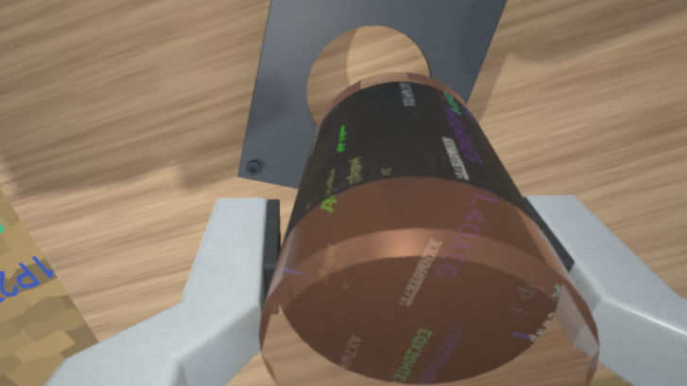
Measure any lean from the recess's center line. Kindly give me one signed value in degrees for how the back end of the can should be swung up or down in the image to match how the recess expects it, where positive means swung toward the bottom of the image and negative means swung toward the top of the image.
-6°
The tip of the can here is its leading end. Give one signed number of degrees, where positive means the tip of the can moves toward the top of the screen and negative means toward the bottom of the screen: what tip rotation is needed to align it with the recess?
-6
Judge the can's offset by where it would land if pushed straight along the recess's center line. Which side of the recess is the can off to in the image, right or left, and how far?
Left, 1 mm
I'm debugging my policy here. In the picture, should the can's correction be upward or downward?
Upward
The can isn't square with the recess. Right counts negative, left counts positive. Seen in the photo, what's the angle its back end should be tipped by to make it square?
-10°
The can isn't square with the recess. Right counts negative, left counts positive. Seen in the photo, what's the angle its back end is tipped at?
10°
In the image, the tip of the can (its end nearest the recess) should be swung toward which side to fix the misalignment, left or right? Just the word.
left
